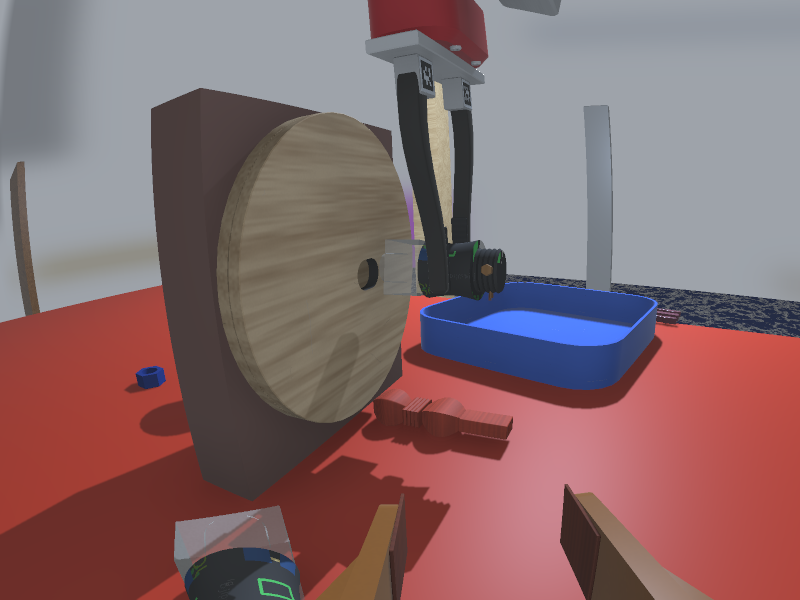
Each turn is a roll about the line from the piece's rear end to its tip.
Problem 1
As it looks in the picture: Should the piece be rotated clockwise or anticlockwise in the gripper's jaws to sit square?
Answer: anticlockwise
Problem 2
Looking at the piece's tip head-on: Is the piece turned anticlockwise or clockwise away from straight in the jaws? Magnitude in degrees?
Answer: anticlockwise, 15.4°
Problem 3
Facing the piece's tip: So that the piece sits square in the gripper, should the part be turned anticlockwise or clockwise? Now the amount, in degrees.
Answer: clockwise, 15.4°
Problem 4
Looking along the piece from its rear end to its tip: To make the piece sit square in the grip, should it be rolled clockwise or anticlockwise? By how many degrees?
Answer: anticlockwise, 15.4°
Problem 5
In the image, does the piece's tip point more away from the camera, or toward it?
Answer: away
